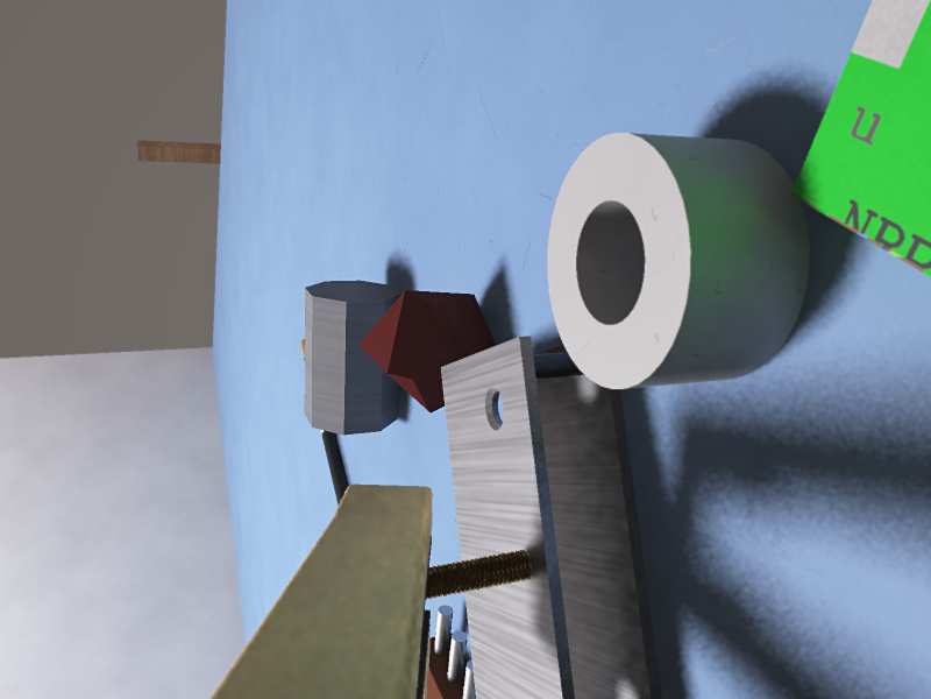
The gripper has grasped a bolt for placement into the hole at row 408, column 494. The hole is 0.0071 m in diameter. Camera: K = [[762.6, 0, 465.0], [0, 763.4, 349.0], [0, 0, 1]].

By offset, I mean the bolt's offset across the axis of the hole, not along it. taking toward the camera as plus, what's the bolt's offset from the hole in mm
+5 mm
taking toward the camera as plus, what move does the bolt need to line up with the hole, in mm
-5 mm
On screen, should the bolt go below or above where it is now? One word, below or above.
above
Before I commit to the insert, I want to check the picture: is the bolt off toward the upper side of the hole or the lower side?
It's off toward the lower side in the picture.
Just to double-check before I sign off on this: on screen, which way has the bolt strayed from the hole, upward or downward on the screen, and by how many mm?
Downward, 32 mm
